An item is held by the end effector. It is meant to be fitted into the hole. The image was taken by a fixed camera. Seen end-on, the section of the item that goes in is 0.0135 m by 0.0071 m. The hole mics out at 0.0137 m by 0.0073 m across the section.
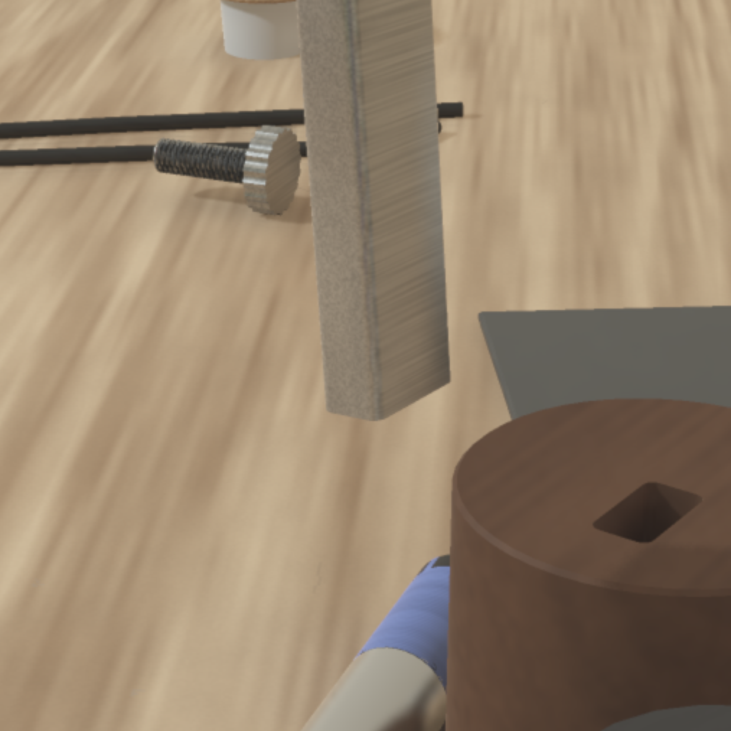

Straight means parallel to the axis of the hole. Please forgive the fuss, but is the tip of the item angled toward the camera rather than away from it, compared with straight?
Yes
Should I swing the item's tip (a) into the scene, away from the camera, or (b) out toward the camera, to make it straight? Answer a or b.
a
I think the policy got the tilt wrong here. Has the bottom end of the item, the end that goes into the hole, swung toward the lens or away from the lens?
toward
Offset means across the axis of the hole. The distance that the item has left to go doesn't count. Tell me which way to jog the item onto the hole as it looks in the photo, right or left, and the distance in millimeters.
Right, 27.6 millimeters
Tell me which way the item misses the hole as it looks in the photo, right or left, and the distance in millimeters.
Left, 27.6 millimeters
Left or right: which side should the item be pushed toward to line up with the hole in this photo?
right
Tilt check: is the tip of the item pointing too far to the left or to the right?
right
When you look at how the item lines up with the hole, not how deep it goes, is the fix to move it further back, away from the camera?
Yes
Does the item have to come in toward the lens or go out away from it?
out
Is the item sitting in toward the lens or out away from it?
in
